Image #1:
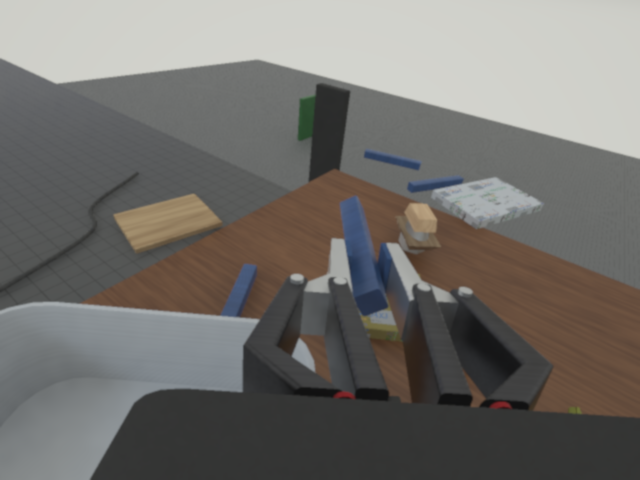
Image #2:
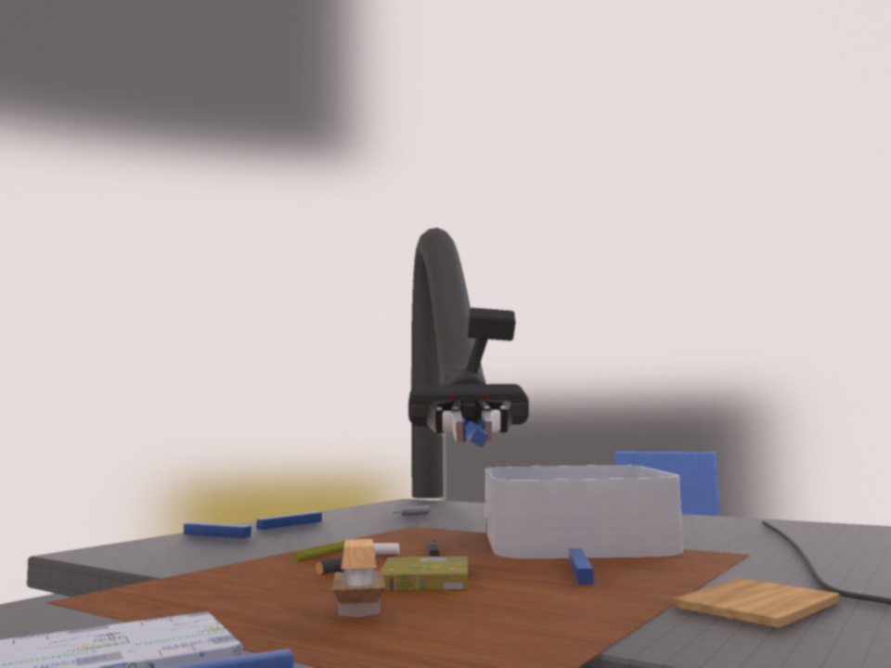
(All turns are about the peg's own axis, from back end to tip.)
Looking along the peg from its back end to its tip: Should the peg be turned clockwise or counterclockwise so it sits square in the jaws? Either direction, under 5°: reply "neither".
Clockwise
